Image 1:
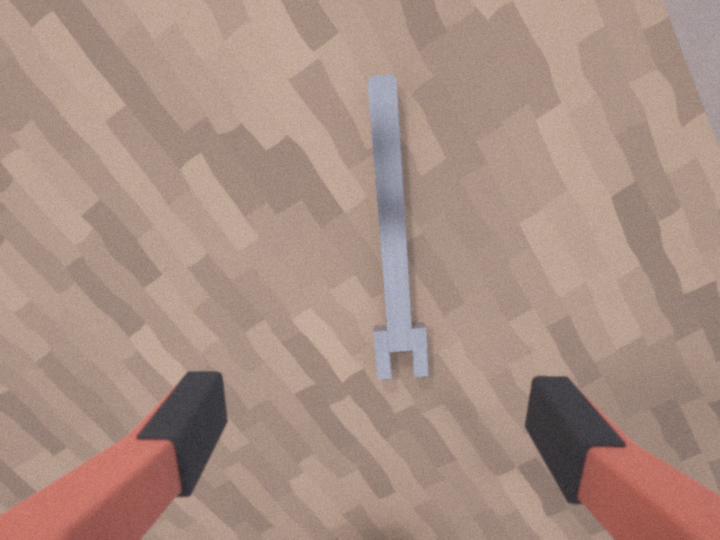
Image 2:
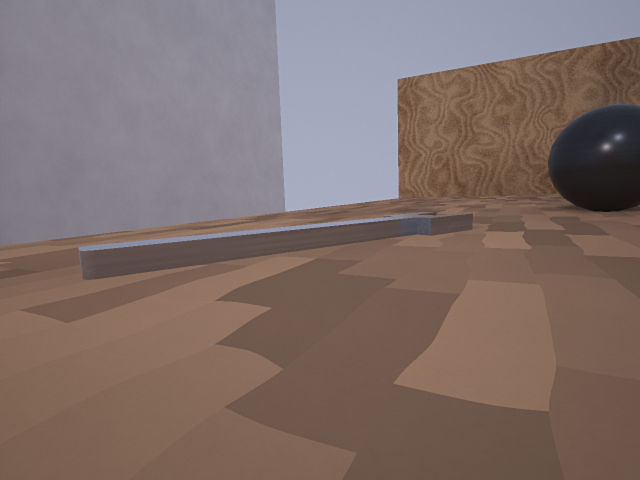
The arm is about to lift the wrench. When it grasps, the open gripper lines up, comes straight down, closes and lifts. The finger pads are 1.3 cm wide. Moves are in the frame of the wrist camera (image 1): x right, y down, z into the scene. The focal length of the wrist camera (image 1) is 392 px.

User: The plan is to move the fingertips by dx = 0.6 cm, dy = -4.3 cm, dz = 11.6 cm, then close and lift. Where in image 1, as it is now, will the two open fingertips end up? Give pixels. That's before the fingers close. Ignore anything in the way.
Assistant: (309, 249) and (446, 250)

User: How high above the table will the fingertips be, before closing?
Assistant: 0.3 cm

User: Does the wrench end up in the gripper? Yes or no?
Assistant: Yes

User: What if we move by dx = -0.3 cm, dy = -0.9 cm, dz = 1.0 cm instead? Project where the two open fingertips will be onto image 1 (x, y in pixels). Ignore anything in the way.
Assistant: (228, 351) and (501, 355)

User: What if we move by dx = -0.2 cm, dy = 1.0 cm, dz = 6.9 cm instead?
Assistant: (276, 368) and (452, 370)

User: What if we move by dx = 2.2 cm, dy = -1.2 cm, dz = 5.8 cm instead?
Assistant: (332, 320) and (520, 323)

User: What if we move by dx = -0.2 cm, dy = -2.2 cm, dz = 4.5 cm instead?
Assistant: (262, 298) and (468, 300)
